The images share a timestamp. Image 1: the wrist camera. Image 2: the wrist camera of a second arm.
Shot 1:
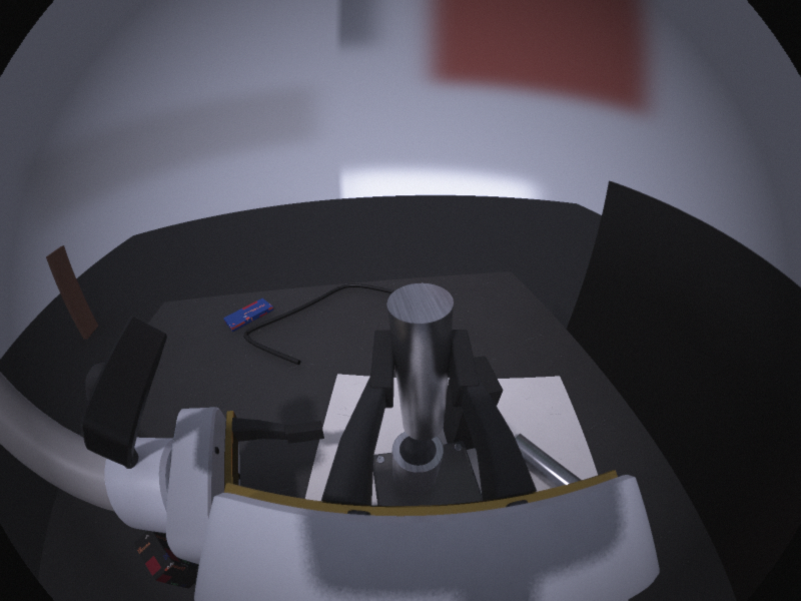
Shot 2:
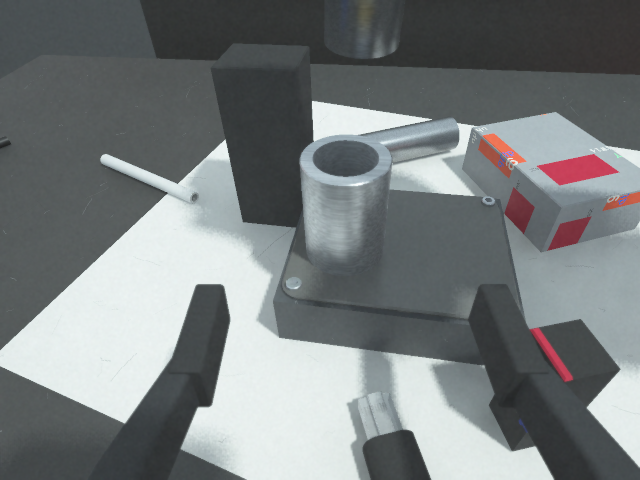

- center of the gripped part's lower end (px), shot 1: (423, 422)
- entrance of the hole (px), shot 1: (417, 449)
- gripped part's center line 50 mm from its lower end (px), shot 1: (421, 361)
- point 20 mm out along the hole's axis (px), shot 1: (419, 434)
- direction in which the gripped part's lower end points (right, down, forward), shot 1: [0.07, 0.80, 0.60]
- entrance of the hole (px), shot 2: (345, 157)
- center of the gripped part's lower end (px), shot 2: (361, 41)
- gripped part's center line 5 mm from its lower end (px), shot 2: (362, 23)
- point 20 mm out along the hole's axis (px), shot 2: (346, 104)
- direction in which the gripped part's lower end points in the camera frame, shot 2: [-0.01, 0.66, 0.75]
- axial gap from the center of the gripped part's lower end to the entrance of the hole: 39.8 mm
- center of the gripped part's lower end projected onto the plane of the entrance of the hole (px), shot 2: (357, 158)
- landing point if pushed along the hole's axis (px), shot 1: (419, 454)
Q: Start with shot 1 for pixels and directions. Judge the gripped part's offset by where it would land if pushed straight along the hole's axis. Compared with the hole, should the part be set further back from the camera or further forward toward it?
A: Further back
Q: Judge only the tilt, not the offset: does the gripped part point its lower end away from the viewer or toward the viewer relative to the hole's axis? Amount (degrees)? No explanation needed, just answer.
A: away, 4°
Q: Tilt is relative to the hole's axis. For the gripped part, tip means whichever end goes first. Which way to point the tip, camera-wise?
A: Toward the camera.
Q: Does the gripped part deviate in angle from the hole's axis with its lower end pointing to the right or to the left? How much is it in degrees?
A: right, 4°
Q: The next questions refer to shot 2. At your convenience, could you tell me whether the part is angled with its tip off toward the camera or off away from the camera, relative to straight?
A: Away
